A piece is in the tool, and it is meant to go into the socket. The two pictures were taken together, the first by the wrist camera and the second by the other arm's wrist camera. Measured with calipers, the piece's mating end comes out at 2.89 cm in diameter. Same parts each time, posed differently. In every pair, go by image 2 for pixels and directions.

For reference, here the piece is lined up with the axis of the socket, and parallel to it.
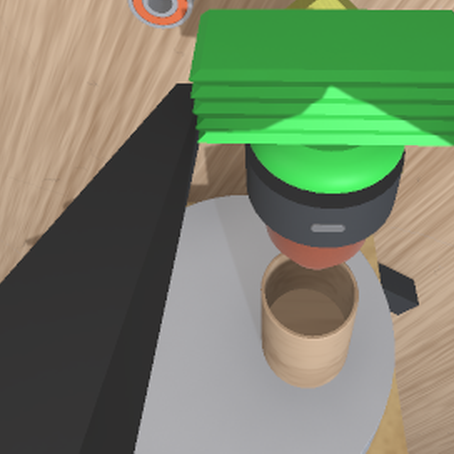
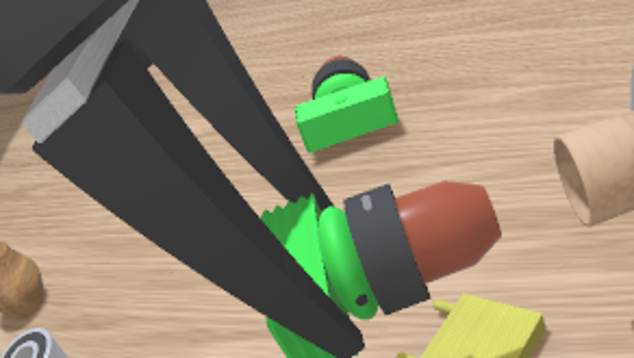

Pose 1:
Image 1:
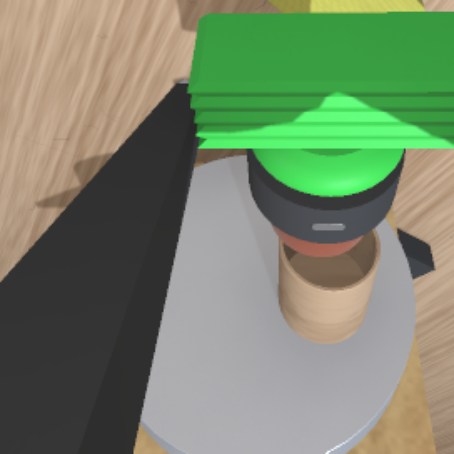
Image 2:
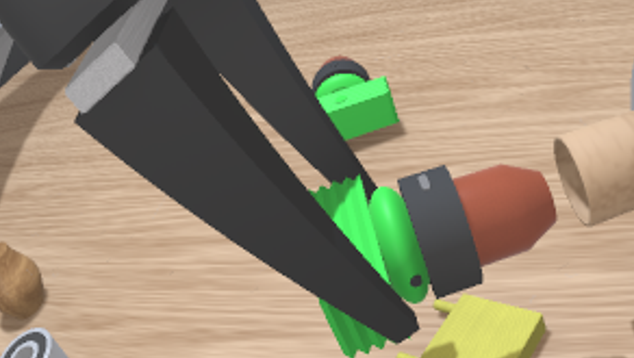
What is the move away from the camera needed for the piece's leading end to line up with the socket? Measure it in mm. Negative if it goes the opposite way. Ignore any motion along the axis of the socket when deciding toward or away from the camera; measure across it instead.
4.6

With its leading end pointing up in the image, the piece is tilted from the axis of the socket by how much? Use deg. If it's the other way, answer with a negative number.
-2

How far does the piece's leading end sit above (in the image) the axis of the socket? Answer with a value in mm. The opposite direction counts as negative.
-1.7

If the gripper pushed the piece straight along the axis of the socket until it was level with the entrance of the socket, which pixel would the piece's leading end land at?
(576, 186)

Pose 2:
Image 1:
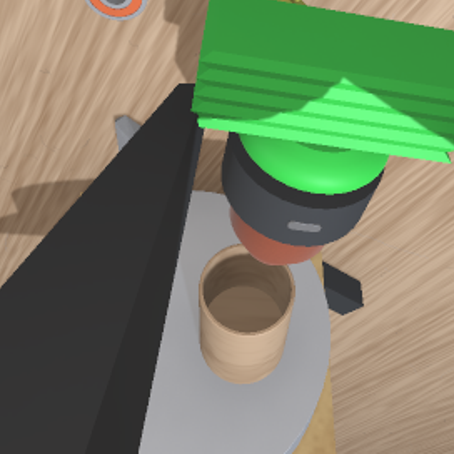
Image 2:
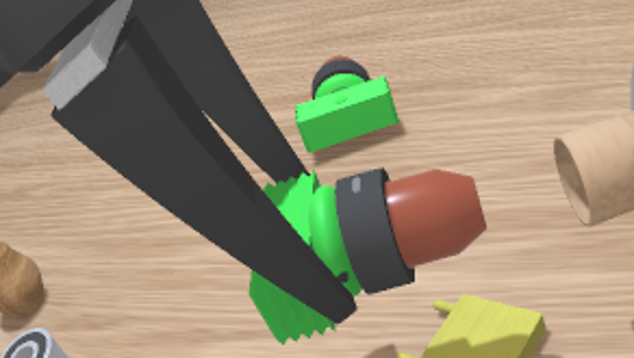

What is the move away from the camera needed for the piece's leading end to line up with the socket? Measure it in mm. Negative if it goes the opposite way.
-4.4

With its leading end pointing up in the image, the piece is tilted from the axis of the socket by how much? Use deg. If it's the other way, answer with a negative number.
-5

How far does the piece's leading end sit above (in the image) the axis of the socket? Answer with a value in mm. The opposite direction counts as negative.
3.9

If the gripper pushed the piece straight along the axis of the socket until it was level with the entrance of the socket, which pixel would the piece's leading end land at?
(564, 172)
